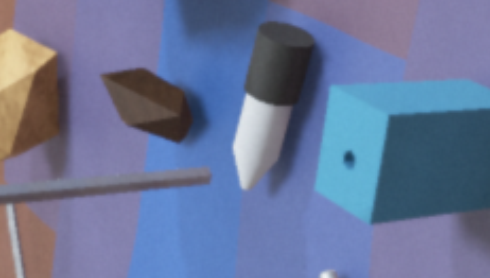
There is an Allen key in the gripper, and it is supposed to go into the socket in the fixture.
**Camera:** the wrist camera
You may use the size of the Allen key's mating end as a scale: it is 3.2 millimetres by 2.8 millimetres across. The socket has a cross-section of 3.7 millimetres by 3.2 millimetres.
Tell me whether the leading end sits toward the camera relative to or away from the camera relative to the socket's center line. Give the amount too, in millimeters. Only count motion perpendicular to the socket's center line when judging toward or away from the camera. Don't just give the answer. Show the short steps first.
Leading end at (207, 175), socket at (349, 160)
Gap along the axis ≈ 28.7 mm
Pushed straight in, it lands at (351, 161)
Its miss has a component of 2.3 px toward the camera
Scale that way ≈ 3.53 px/mm
Offset = 2.3 / 3.53 = 0.7 mm
So: Toward, 0.7 mm
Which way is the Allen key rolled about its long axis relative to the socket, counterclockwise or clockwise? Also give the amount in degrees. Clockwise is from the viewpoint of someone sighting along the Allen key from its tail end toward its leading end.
Can't tell exactly from this view: somewhere between 28 degrees clockwise and 16 degrees counterclockwise. A closer look or another angle would help.
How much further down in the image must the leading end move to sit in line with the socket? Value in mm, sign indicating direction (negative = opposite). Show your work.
Leading end at (207, 175), socket at (349, 160)
Gap along the axis ≈ 28.7 mm
Pushed straight in, it lands at (351, 161)
Its miss has a component of 2.0 px down in the image
Scale that way ≈ 5.82 px/mm
Offset = 2.0 / 5.82 = 0.3 mm
So: -0.3
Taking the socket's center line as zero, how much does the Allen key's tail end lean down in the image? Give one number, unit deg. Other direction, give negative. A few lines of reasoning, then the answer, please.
Leading end at (207, 175)
30 mm back along its center line: (25, 192)
If it were straight, that would be at (25, 192)
The difference has a component of 0.0 px up in the image
At about 7.03 px/mm, that's 0.0 / 7.03 = 0.0 mm
Its tail end leans asin(0.0 / 30) = 0° that way
So: 0
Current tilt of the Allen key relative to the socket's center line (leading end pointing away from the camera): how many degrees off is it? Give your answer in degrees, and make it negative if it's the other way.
0
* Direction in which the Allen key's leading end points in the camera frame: [0.82, -0.09, 0.56]
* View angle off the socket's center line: 53 degrees
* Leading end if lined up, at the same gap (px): (205, 173)
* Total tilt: 0 degrees
